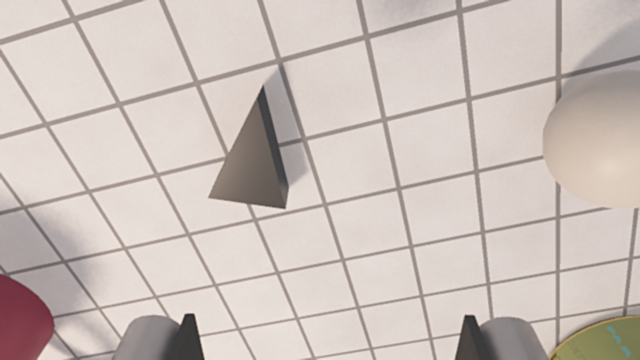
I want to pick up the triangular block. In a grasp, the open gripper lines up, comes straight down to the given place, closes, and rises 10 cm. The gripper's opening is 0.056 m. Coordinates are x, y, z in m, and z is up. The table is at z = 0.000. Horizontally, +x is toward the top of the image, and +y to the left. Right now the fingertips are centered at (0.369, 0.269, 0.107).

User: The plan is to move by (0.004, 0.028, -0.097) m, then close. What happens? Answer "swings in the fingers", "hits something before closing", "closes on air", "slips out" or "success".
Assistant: success

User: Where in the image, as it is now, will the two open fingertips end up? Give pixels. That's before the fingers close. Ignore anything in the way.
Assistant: (192, 142) and (328, 141)

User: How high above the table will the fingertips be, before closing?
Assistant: 0.010 m

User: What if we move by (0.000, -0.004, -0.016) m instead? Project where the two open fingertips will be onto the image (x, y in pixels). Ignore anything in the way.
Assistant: (235, 293) and (457, 294)

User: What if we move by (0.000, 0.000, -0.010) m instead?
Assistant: (213, 310) and (445, 311)

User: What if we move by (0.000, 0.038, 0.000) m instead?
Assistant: (33, 343) and (283, 345)
